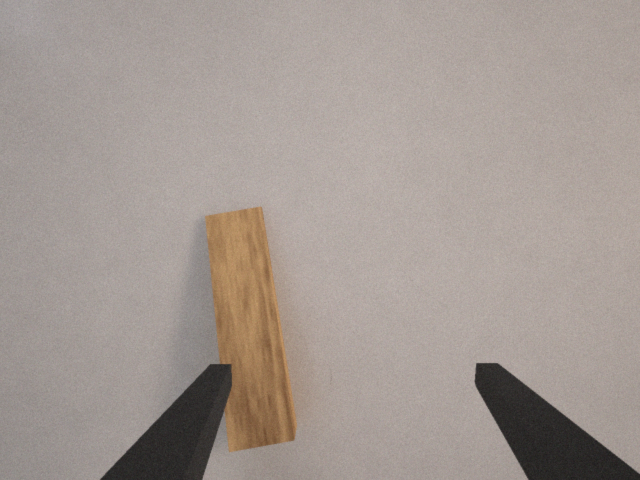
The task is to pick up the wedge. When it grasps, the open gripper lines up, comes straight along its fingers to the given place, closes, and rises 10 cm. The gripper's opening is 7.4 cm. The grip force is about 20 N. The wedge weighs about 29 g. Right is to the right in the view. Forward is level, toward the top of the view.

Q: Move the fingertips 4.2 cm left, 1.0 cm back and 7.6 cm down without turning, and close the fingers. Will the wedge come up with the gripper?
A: No
